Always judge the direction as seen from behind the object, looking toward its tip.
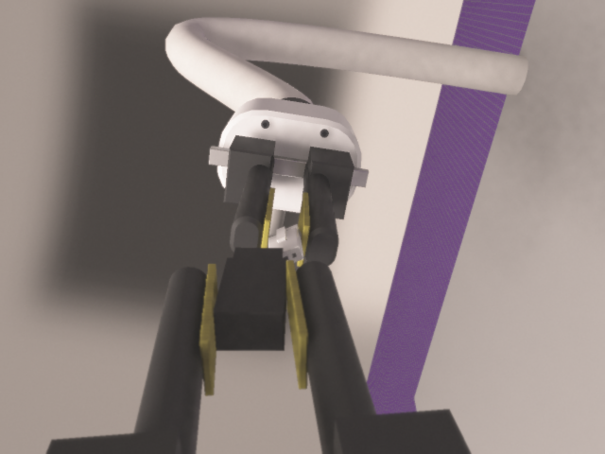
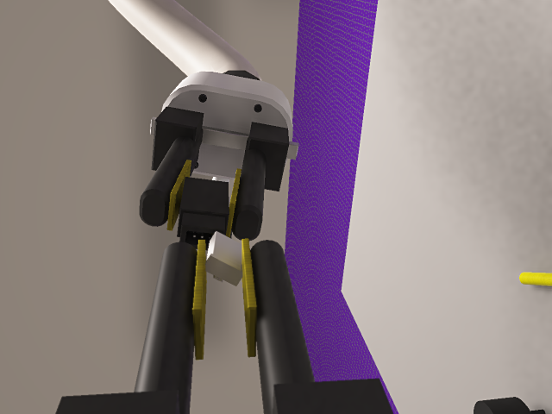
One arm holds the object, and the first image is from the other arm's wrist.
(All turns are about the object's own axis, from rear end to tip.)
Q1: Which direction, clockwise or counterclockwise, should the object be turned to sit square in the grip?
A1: counterclockwise

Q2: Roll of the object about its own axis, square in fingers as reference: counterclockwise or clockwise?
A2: clockwise
